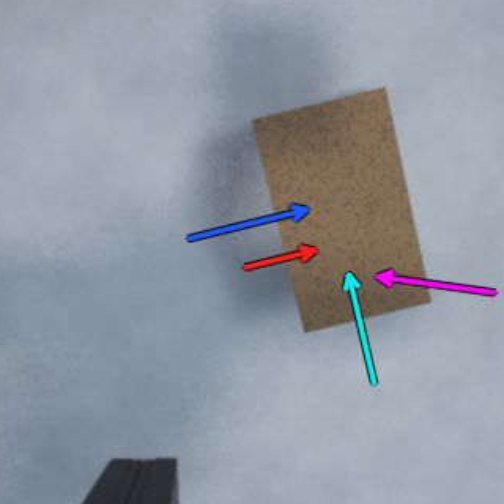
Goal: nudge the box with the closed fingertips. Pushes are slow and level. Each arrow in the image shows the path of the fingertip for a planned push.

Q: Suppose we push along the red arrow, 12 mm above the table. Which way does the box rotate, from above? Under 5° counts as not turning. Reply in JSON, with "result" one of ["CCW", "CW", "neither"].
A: {"result": "CCW"}
